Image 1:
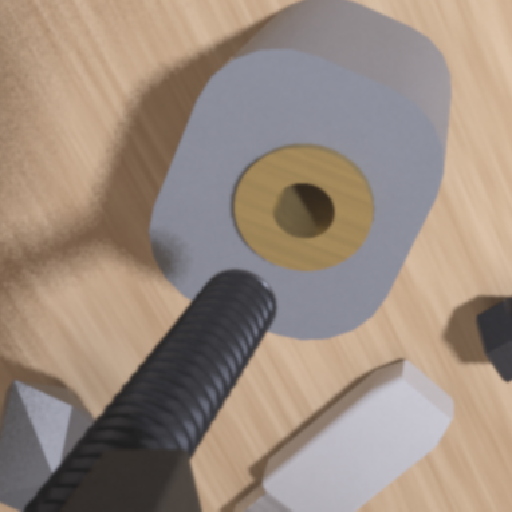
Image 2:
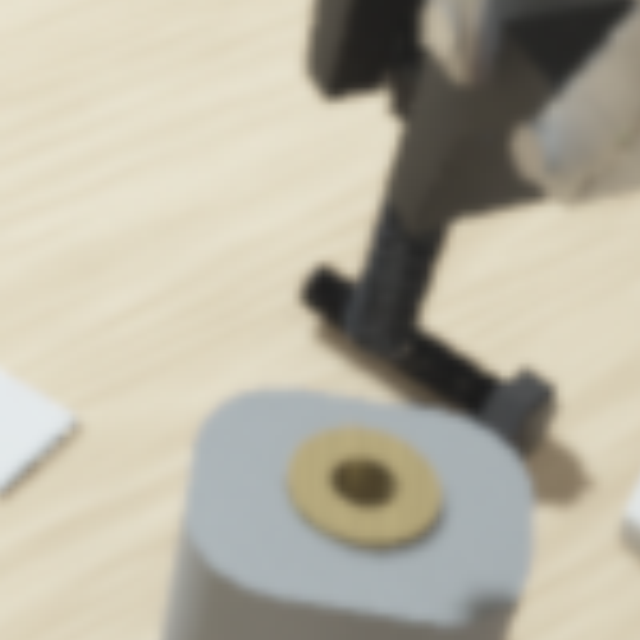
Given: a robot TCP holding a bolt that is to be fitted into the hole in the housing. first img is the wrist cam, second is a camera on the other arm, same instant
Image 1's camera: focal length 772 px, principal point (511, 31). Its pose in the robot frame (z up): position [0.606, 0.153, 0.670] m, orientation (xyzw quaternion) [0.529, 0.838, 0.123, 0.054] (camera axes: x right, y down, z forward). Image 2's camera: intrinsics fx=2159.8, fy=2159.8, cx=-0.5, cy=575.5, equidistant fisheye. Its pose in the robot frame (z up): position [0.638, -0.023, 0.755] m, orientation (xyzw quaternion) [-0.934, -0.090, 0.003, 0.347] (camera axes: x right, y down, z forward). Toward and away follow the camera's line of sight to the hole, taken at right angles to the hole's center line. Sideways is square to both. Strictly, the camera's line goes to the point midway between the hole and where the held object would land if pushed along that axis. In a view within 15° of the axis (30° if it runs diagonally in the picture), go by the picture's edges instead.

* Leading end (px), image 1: (240, 301)
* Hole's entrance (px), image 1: (303, 211)
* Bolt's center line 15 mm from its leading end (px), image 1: (166, 407)
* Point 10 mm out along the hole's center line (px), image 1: (285, 251)
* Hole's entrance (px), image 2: (364, 482)
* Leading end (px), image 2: (379, 332)
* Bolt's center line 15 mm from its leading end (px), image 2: (408, 237)
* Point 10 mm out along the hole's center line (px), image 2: (380, 422)
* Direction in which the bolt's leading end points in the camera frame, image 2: [-0.07, 0.56, 0.83]
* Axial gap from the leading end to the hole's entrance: 25.2 mm
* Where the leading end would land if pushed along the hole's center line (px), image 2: (339, 491)
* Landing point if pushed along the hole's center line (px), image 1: (297, 187)
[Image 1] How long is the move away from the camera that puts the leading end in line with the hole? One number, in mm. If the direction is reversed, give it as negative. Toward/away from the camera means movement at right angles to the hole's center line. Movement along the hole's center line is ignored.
2.9
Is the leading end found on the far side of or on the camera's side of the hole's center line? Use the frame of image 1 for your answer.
Camera's side
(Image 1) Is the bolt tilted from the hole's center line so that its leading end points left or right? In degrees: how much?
Right, 6 deg
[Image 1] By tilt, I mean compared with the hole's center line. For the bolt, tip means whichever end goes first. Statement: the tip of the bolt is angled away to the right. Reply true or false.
true
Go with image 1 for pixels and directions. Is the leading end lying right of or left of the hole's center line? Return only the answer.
Left
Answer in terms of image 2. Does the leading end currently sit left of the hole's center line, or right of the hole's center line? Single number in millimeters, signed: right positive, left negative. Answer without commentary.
-2.6
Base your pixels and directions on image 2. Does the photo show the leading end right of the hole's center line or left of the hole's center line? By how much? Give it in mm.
Left, 2.6 mm
